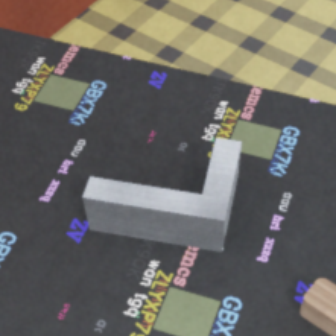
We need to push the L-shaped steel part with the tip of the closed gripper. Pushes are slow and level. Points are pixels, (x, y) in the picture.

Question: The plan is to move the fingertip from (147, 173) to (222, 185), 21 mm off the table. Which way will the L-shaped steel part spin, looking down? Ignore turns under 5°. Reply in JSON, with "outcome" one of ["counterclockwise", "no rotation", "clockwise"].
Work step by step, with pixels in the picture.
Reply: In the picture, it goes mostly right.
The center of mass is at (180, 204). Projected to the push's height, it's at (180, 199).
The push's line passes above the center of mass.
Pushing right, above the center of mass, turns it clockwise.
Answer: {"outcome": "clockwise"}
